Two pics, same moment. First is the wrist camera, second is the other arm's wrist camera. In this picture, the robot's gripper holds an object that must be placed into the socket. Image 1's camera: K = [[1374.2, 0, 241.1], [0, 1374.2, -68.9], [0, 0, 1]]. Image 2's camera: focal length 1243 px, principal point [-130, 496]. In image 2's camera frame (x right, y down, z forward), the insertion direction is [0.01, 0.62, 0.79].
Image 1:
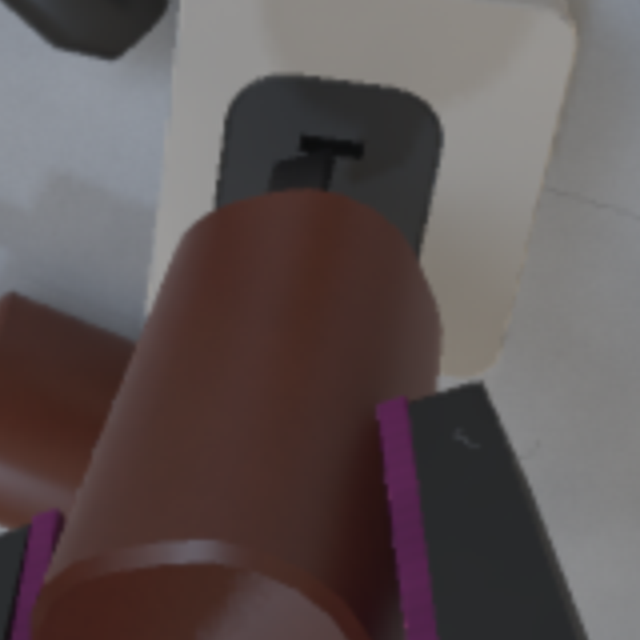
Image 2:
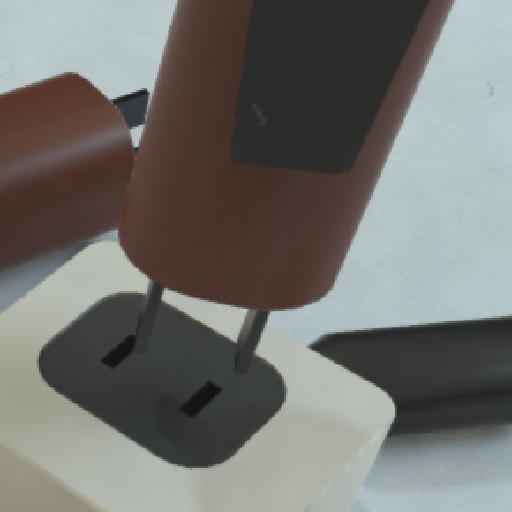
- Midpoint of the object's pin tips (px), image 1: [328, 208]
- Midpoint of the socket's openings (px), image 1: [323, 195]
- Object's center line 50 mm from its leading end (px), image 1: [233, 602]
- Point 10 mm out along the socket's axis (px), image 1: [323, 251]
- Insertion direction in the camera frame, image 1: [0.06, -0.40, 0.91]
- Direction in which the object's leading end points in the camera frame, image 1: [0.19, -0.39, 0.90]
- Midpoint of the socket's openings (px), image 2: [160, 374]
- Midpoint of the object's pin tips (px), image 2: [190, 349]
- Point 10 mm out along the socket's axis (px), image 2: [174, 319]
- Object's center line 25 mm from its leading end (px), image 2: [248, 177]
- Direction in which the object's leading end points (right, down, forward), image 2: [-0.08, 0.69, 0.72]
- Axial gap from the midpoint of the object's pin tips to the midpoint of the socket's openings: 6.9 mm
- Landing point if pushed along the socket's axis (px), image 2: [180, 386]
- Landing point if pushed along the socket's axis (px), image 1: [328, 172]
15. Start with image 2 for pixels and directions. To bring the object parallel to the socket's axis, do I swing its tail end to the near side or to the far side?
Near side
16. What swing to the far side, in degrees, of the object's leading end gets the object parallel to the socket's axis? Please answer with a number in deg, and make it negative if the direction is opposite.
+7
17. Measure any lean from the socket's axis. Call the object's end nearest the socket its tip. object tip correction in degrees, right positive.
3
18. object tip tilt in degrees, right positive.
-3
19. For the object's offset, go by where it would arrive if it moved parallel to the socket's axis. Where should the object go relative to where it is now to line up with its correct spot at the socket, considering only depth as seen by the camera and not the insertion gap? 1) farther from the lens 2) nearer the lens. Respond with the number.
1
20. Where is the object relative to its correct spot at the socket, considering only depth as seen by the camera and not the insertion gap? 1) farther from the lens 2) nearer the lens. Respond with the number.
2
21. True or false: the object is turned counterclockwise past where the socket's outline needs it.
True
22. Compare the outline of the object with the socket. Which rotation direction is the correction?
Clockwise
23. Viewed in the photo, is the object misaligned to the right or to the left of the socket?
Right
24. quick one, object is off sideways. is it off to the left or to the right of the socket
to the right
